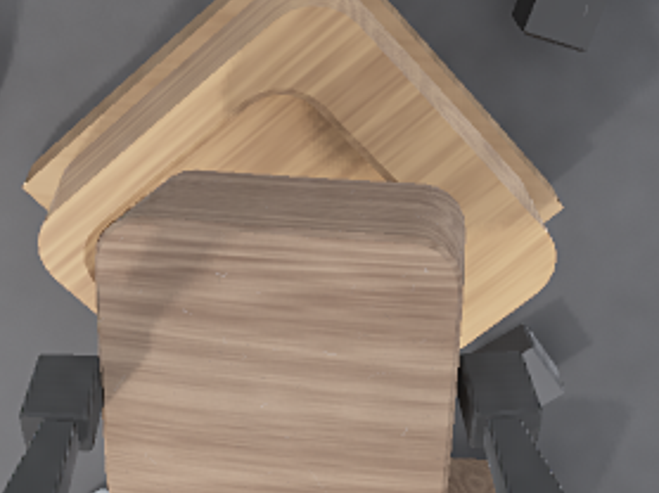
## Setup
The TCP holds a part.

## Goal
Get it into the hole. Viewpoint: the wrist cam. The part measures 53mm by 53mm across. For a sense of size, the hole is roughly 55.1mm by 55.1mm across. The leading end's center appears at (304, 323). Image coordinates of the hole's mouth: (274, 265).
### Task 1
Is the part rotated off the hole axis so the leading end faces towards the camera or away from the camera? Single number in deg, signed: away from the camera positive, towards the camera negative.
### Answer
14
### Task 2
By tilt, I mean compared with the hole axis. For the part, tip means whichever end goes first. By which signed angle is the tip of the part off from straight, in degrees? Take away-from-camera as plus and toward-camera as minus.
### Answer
+14°
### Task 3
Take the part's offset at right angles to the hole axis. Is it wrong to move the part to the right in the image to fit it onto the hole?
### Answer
Yes
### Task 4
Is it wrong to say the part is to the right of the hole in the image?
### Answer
No
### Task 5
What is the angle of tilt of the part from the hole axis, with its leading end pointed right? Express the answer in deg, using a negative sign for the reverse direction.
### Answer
11
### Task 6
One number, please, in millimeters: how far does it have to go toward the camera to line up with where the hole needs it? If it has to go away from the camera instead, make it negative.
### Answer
-2.9 mm
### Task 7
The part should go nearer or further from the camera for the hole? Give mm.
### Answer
Further, 2.9 mm.
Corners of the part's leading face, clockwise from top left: (160, 170), (462, 189), (443, 461), (166, 434)
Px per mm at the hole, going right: 5.1
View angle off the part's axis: 24°
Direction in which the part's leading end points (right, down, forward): [0.16, -0.12, 0.98]
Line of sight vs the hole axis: 32°
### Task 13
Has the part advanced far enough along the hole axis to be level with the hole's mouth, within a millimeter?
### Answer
No
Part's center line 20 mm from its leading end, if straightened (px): (309, 396)
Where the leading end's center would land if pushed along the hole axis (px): (300, 251)
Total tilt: 18°
